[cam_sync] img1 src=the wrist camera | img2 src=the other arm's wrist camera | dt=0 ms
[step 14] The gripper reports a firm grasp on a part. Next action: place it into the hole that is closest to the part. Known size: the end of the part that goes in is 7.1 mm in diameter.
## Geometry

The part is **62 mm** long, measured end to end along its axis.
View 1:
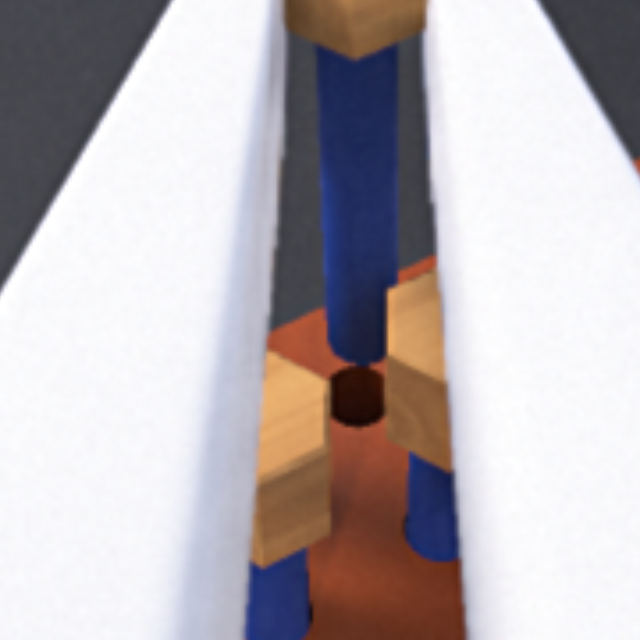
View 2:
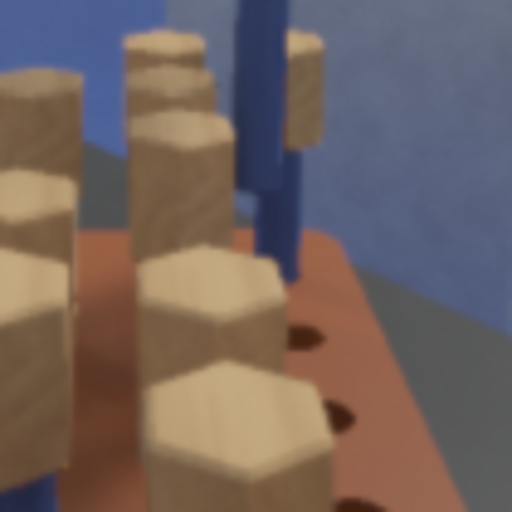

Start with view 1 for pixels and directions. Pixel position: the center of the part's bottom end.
(362, 337)

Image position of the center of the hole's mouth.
(357, 396)

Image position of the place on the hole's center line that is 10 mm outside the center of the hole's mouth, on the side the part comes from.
(357, 343)

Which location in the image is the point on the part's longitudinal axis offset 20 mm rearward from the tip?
(360, 208)

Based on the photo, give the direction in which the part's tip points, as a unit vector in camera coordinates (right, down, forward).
[0.01, 0.75, 0.66]

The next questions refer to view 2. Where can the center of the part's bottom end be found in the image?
(254, 185)

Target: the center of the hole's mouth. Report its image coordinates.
(297, 337)

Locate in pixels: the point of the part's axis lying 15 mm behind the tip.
(259, 79)

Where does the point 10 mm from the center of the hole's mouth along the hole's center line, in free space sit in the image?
(299, 269)

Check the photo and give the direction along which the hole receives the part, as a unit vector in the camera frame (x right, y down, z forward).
[0.01, 0.98, 0.21]

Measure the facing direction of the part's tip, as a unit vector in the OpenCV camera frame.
[-0.02, 0.98, 0.21]

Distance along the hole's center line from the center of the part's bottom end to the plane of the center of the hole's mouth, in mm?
21.1 mm

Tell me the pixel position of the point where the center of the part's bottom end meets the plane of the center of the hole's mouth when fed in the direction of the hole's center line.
(251, 327)

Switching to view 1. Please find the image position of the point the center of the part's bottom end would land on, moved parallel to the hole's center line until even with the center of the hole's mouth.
(362, 450)

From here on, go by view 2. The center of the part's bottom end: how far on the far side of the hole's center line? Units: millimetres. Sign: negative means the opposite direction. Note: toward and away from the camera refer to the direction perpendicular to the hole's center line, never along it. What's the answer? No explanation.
1.8

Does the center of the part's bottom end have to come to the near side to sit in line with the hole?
yes

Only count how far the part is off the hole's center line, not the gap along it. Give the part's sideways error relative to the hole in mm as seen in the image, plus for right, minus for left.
-6.3 mm

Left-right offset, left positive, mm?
6.3 mm

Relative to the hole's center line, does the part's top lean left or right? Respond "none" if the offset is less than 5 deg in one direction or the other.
none
